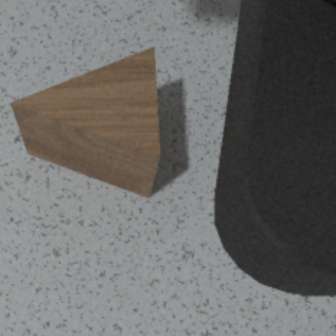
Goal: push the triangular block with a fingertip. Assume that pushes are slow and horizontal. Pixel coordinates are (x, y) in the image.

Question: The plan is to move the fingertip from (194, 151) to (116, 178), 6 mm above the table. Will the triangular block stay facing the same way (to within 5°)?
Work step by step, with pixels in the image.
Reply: In the image, it goes mostly left.
The center of mass is at (107, 129). Projected to the push's height, it's at (107, 146).
The push's line passes below the center of mass.
Pushing left, below the center of mass, turns it clockwise.
Answer: No.
